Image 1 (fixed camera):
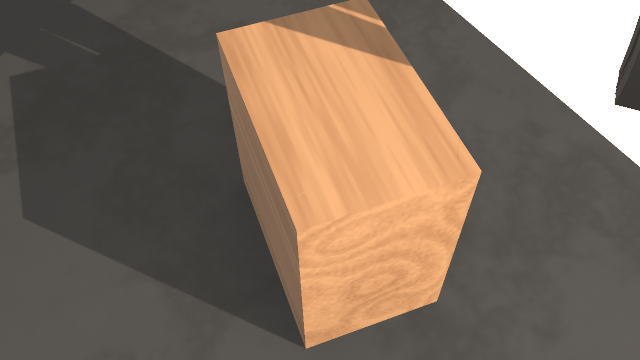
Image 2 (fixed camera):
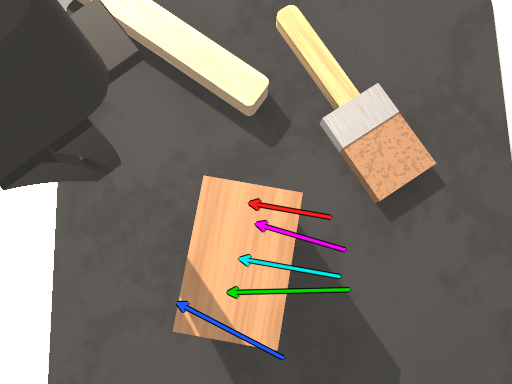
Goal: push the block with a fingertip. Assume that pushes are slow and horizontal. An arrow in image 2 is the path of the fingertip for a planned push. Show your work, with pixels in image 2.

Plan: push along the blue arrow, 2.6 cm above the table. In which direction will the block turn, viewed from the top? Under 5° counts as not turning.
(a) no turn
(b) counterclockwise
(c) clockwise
Center of mass: (241, 259)
Path: (282, 357) to (178, 303)
Looking along the push, its line passes 4.3 cm left of the center of mass.
Pushing on the left turns it clockwise.
Answer: c
